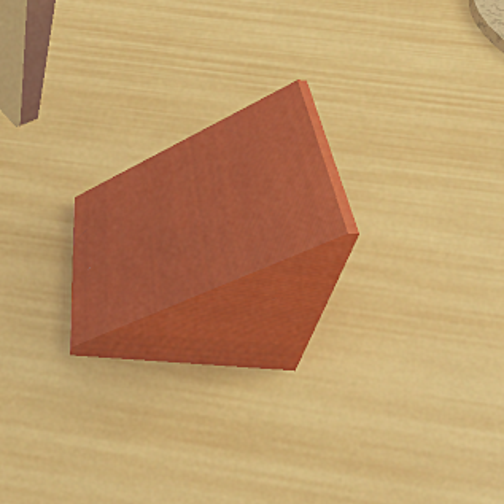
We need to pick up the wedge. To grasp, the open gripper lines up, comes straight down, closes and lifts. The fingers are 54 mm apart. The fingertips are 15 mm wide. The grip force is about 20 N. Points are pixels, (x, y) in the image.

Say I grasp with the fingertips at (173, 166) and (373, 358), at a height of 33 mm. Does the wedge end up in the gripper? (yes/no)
no
